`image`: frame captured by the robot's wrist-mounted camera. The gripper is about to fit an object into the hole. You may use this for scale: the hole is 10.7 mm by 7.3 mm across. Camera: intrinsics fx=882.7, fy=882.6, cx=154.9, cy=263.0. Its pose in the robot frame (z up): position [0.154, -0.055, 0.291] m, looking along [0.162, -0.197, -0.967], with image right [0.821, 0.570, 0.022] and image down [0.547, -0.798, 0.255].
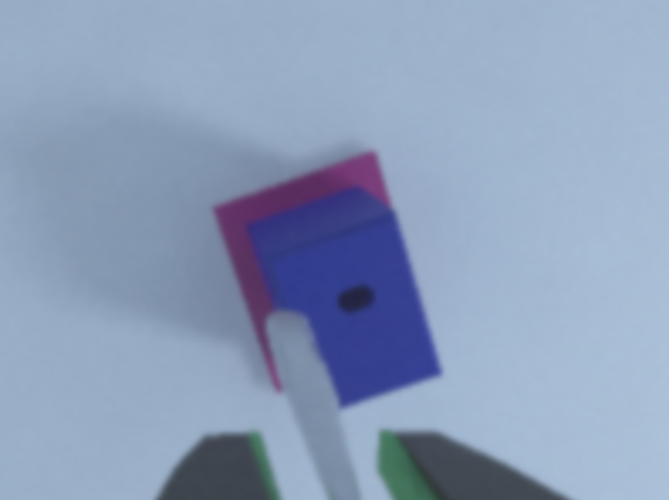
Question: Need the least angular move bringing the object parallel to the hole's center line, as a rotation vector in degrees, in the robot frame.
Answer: [-3, 2, 0]
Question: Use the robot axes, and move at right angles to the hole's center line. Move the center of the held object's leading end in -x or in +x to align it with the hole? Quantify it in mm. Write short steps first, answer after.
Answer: Move right ≈ 28.7 mm, along [0.82, 0.57, 0.00]
Move down in the image ≈ 10.9 mm, along [0.57, -0.82, 0.00]
x: 28.7 × 0.82 + 10.9 × 0.57 = 29.7 mm
Answer: +x, 29.7 mm
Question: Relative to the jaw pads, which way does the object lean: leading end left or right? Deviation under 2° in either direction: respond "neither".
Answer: Right
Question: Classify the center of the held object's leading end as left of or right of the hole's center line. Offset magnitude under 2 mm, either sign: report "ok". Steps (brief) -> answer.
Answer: Leading end at [284, 318], hole at [356, 299]
Gap along the axis ≈ 49.5 mm
Pushed straight in, it lands at [255, 262]
Its miss has a component of 102.1 px left
Scale that way ≈ 3.55 px/mm
Offset = 102.1 / 3.55 = 28.8 mm
Answer: Left
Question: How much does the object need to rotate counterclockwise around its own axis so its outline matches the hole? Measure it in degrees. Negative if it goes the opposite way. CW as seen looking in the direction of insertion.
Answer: +20
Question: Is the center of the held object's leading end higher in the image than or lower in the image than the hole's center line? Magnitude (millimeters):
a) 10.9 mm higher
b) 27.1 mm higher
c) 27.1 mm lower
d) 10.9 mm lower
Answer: a
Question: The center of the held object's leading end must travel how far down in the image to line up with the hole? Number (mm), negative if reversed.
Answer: +10.9
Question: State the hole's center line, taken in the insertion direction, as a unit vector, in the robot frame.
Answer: [0.00, 0.00, -1.00]
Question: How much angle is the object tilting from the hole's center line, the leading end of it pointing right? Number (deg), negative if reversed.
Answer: +3
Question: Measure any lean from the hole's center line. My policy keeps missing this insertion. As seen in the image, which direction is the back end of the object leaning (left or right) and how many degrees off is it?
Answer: Left, 3 degrees
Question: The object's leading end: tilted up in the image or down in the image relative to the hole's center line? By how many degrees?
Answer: Up, 1°
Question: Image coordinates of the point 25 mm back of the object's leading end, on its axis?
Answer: [298, 360]
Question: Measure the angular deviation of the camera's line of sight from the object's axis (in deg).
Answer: 20°
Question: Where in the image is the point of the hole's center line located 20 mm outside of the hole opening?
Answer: [374, 321]
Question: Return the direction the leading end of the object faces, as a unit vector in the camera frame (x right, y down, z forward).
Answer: [0.03, -0.27, 0.96]
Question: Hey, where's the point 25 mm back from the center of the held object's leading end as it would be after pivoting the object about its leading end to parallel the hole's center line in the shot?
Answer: [305, 358]
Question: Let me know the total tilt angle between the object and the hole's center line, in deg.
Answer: 3°
